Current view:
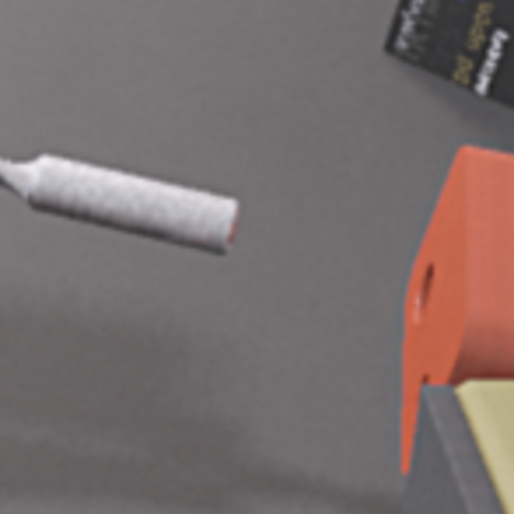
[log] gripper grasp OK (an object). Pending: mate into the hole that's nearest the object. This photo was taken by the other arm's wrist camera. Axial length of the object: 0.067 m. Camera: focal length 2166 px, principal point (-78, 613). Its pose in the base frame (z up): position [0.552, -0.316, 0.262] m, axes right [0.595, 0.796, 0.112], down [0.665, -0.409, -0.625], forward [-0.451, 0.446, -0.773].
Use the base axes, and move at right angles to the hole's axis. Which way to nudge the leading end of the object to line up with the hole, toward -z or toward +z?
-z

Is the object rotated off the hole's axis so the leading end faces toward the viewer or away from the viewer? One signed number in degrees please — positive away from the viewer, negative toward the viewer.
-4

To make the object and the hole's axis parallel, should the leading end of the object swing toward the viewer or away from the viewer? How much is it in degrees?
away, 4 deg

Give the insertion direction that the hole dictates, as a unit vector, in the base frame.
[0.72, 0.70, 0.00]

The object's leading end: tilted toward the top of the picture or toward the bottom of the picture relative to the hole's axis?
down

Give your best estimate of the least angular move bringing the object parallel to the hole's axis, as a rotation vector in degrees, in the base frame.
[0, 0, 4]

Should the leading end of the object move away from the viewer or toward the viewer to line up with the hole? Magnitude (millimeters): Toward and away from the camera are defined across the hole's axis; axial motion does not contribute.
Can't tell exactly from this view: somewhere between 10.0 mm toward and 2.0 mm away. I'd look again from closer, or from another side.

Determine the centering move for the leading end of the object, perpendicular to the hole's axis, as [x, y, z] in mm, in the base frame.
[1.6, -1.7, -3.0]
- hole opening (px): (423, 293)
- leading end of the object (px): (234, 229)
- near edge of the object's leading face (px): (235, 229)
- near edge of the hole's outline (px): (429, 294)
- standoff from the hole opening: 28.9 mm
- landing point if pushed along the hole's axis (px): (429, 267)
